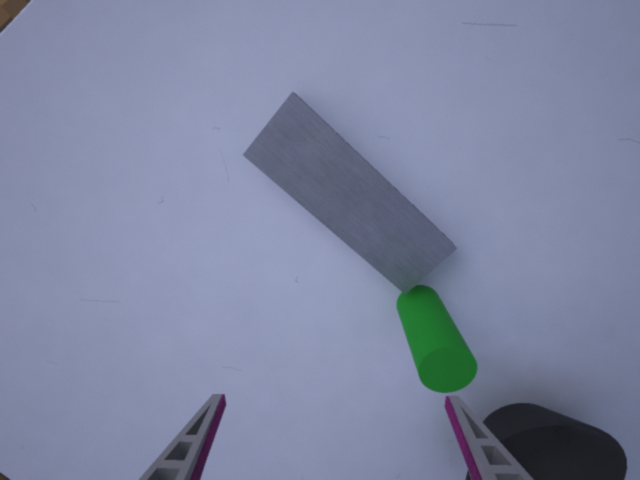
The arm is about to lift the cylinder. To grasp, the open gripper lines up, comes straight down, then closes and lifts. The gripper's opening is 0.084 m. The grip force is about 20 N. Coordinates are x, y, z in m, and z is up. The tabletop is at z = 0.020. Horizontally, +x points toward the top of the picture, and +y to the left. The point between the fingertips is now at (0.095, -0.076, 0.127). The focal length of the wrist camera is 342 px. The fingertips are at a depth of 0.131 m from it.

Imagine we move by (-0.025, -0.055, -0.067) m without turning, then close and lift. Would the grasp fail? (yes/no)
no

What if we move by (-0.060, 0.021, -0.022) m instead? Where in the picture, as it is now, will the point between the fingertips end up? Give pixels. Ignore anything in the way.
(291, 455)

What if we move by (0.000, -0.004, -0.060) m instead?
(340, 313)

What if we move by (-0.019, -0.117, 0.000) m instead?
(631, 444)

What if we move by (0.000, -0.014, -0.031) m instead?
(364, 348)

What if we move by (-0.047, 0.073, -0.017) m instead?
(181, 443)

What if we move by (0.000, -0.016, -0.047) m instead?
(365, 327)
